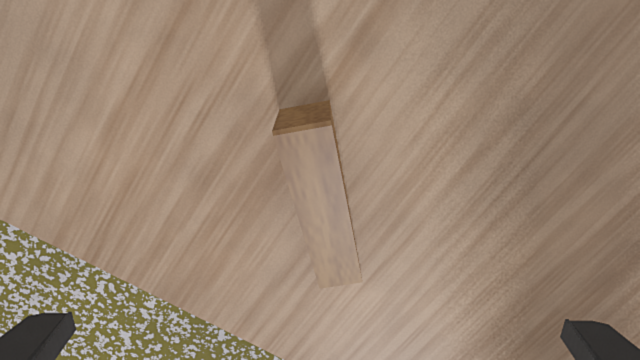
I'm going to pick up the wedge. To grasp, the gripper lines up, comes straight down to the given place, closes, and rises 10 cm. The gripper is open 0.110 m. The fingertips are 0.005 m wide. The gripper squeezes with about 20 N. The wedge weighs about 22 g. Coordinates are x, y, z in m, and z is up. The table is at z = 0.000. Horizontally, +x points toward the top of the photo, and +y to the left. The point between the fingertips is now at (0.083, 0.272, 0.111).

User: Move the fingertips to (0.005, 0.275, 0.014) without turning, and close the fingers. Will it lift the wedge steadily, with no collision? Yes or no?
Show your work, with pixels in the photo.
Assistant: Open fingertips: (203, 308) and (425, 311)
Their height above the table: 0.014 m
Way in: clear.
Between the pads: nothing. They close 0.038 m to the side of it.
Answer: No

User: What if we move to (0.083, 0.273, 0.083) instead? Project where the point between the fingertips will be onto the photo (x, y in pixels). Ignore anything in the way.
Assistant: (316, 255)

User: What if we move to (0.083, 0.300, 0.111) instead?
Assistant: (191, 323)
